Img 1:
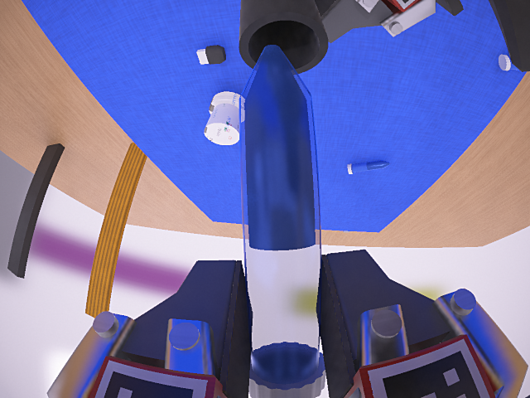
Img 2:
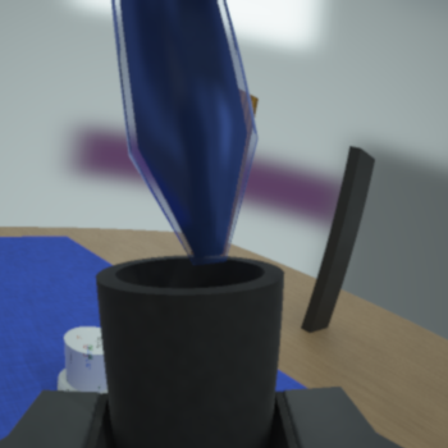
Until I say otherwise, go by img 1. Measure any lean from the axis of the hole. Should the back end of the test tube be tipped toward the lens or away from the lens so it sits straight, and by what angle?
Toward the lens, 10.8°
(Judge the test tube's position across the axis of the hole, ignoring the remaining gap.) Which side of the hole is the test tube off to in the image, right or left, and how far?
Left, 2.9 mm
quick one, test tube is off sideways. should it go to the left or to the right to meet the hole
to the right
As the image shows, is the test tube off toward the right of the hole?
No
